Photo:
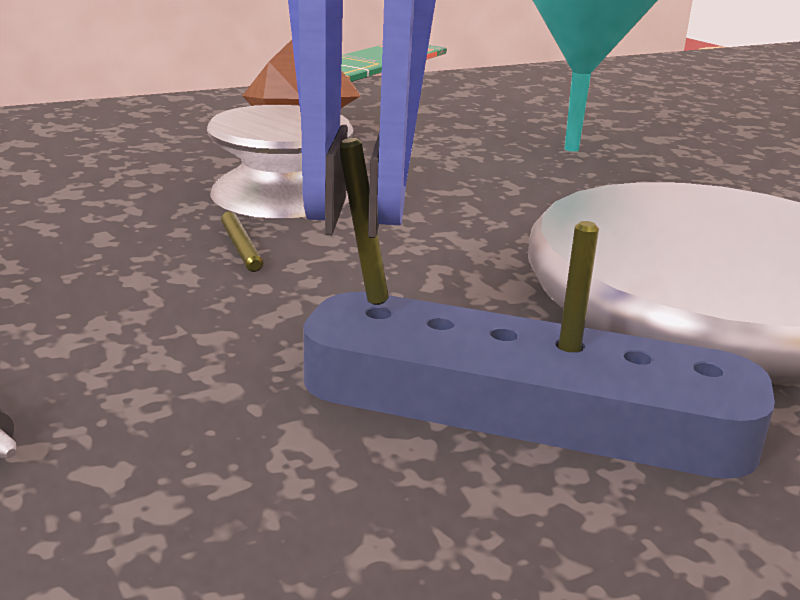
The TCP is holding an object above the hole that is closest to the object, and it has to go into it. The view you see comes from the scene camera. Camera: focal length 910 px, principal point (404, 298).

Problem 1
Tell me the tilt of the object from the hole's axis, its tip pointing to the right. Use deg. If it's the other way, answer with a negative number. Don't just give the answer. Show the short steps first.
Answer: Tip at (378, 301)
30 mm back along its center line: (355, 172)
If it were straight, that would be at (383, 171)
The difference has a component of 28.5 px to the left
At about 4.84 px/mm, that's 28.5 / 4.84 = 5.9 mm
Its rear end leans asin(5.9 / 30) = 11° that way, so its tip points to the right
Final answer: 11
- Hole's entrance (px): (378, 312)
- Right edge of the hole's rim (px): (391, 313)
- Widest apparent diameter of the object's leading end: 14 px
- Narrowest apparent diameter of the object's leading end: 6 px
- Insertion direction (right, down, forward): [-0.05, 0.90, 0.44]
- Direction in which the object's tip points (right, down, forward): [0.15, 0.90, 0.42]
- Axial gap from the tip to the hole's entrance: 2.8 mm
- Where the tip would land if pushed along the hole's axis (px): (378, 313)
